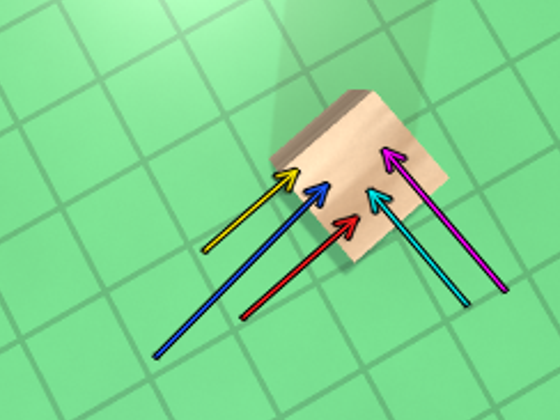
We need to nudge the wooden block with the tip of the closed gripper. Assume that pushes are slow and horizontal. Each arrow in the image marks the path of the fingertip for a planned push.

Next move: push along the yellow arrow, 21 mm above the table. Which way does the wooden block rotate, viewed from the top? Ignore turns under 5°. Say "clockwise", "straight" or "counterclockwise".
clockwise
